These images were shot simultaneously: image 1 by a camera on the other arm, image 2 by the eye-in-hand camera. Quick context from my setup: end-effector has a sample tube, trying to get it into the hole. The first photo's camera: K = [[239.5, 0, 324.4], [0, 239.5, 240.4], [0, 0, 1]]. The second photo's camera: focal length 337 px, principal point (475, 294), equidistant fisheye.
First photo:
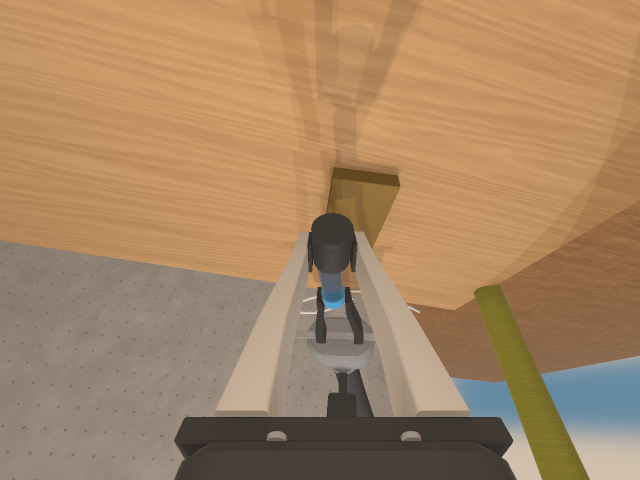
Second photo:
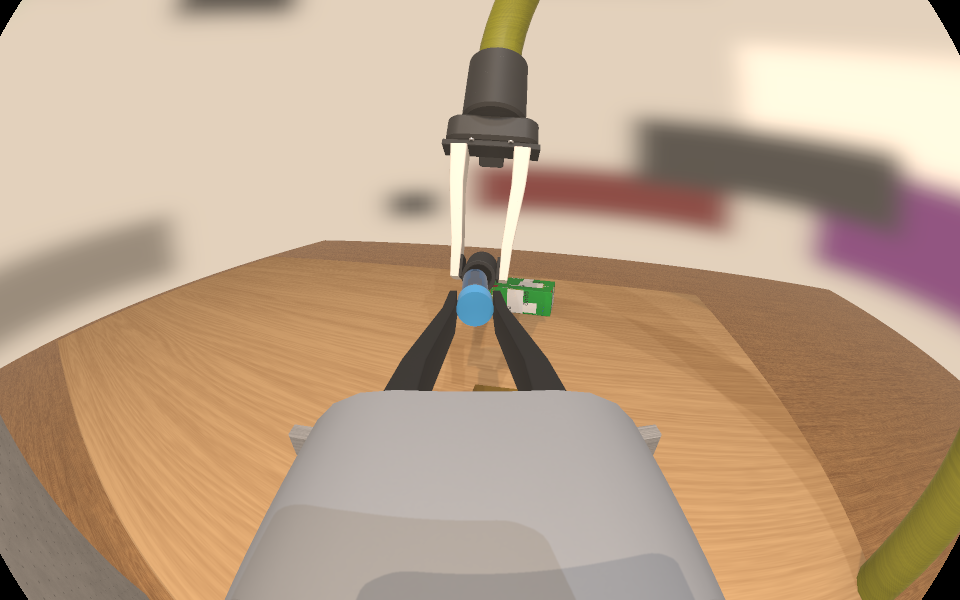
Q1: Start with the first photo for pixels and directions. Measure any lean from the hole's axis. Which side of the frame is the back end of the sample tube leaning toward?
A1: Right
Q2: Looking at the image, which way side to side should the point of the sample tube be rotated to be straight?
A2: Right
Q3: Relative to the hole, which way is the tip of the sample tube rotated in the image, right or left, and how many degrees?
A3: Left, 6 degrees
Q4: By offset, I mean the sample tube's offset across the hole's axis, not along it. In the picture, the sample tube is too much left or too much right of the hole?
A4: Too much left
